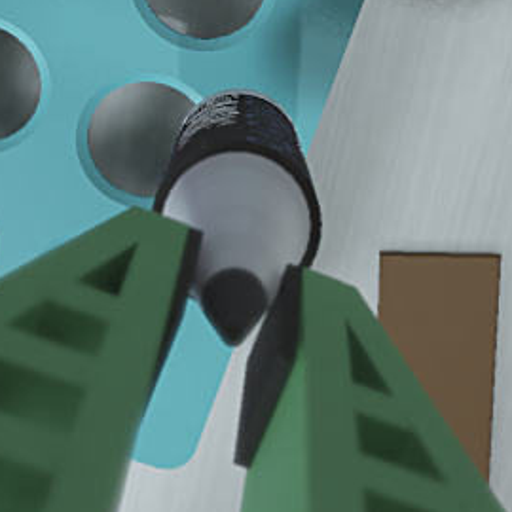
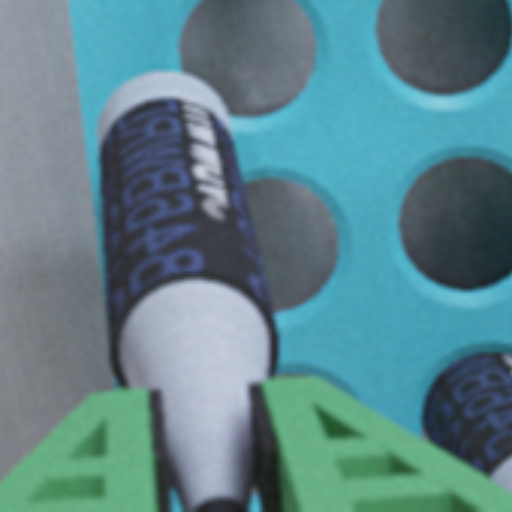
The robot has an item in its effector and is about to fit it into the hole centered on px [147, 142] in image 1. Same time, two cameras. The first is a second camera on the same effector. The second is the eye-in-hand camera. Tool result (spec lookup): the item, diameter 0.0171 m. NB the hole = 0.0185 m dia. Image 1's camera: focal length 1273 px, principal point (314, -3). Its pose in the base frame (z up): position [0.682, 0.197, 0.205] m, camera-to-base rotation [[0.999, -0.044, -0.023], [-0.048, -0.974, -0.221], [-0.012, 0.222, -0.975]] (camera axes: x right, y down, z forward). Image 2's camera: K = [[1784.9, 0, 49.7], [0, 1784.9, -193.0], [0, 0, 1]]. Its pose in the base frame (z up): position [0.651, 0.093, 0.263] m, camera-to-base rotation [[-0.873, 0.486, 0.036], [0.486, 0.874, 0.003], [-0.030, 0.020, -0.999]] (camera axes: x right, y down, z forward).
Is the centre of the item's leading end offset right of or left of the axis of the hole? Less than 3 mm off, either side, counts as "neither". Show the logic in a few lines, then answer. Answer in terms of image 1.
Leading end at (238, 147), hole at (147, 142)
Gap along the axis ≈ 9.8 mm
Pushed straight in, it lands at (242, 125)
Its miss has a component of 85.5 px right
Scale that way ≈ 6.73 px/mm
Offset = 85.5 / 6.73 = 12.7 mm
=> Right
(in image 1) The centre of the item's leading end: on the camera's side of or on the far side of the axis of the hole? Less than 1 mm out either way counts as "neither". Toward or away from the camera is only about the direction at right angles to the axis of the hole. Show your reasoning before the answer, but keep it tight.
Leading end at (238, 147), hole at (147, 142)
Gap along the axis ≈ 9.8 mm
Pushed straight in, it lands at (242, 125)
Its miss has a component of 44.4 px towards the camera
Scale that way ≈ 6.37 px/mm
Offset = 44.4 / 6.37 = 7.0 mm
=> Camera's side
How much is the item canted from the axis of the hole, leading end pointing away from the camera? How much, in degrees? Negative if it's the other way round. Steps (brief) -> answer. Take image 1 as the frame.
Leading end at (238, 147)
50 mm back along its center line: (236, 218)
If it were straight, that would be at (203, 311)
The difference has a component of 93.6 px towards the camera
At about 9.07 px/mm, that's 93.6 / 9.07 = 10.3 mm
Its tail end leans asin(10.3 / 50) = 12° that way, so its leading end points away from the camera
=> +12
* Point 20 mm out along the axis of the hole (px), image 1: (126, 192)
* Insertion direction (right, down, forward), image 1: [0.01, -0.22, 0.97]
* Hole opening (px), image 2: (247, 51)
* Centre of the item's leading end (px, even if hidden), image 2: (163, 131)
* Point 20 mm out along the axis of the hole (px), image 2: (261, 77)
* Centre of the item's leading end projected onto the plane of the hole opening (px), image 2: (160, 116)
